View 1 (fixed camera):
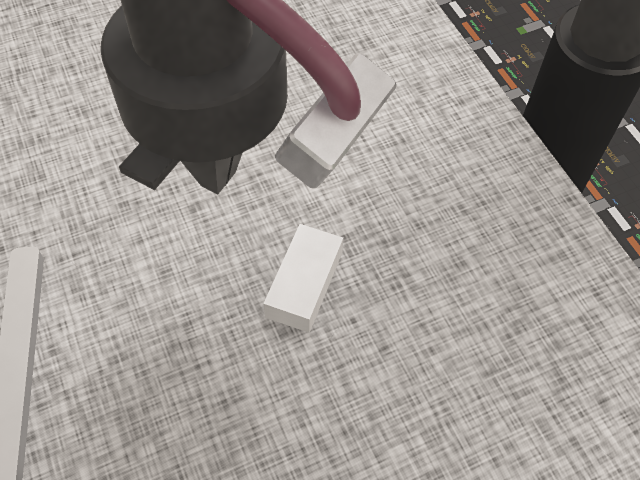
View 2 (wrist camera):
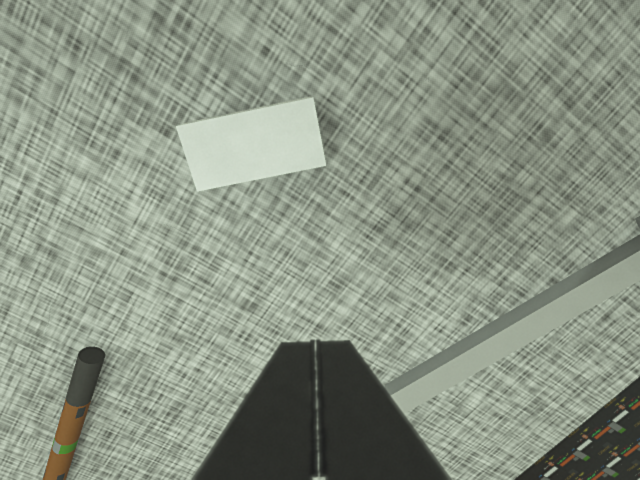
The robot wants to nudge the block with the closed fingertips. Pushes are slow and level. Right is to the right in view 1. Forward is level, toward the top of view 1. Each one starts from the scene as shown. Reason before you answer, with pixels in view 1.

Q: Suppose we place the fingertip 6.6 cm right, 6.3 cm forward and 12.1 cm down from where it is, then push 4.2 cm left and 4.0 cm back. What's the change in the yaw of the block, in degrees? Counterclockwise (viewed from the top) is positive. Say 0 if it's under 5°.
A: Center of mass: [304, 277]
Path: [328, 206] to [271, 252]
Looking along the push, its line passes 2.9 cm right of the center of mass.
Pushing on the right turns it counterclockwise.
Answer: 39

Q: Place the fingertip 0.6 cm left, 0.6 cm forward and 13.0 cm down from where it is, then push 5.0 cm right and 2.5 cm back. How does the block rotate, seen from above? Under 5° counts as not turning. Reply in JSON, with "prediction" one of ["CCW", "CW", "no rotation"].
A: Center of mass: [304, 277]
Path: [228, 278] to [296, 310]
Looking along the push, its line passes 2.5 cm right of the center of mass.
Pushing on the right turns it counterclockwise.
Answer: {"prediction": "CCW"}

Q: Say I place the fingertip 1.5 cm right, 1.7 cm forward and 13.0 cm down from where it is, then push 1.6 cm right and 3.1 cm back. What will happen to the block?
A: Center of mass: [304, 277]
Path: [258, 264] to [279, 302]
Looking along the push, its line passes 2.5 cm right of the center of mass.
Pushing on the right turns it counterclockwise.
Answer: It slides, and turns counterclockwise by about 25° (seen from above).
